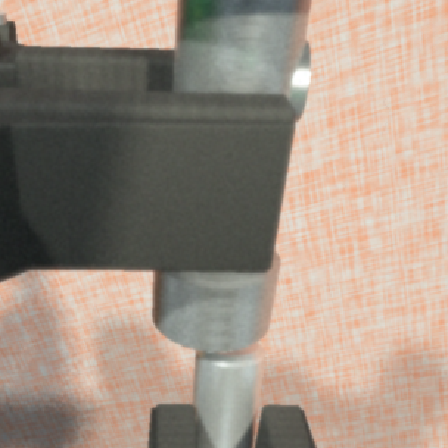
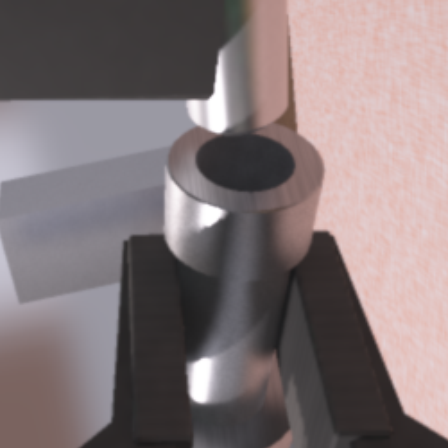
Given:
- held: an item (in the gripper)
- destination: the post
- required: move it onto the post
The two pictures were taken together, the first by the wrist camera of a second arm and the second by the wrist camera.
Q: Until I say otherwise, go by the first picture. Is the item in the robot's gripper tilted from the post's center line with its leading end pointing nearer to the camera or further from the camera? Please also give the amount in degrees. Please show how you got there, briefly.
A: If it were straight, the item would be seen about 66° from end-on
It's seen about 58° from end-on
Its tail end leans 66 - 58 = 8° nearer to the camera, so its leading end points further from the camera
Answer: further, 8°
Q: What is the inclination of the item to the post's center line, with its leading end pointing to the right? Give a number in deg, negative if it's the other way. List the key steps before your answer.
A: Leading end at (210, 318)
30 mm back along its center line: (227, 155)
If it were straight, that would be at (223, 148)
The difference has a component of 4.9 px to the right
At about 6.27 px/mm, that's 4.9 / 6.27 = 0.8 mm
Its tail end leans asin(0.8 / 30) = 2° that way, so its leading end points to the left
Answer: -2
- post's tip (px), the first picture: (231, 343)
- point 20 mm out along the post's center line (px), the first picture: (241, 241)
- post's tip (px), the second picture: (238, 113)
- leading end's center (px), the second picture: (245, 161)
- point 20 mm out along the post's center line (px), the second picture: (244, 221)
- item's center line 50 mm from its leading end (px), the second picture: (219, 377)
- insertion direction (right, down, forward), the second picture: [-0.15, -0.69, -0.71]
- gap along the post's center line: 5.1 mm
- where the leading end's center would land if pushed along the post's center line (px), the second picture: (243, 130)
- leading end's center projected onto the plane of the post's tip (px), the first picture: (208, 342)
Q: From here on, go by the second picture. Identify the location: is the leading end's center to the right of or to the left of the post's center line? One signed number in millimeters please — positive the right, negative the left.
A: +0.6
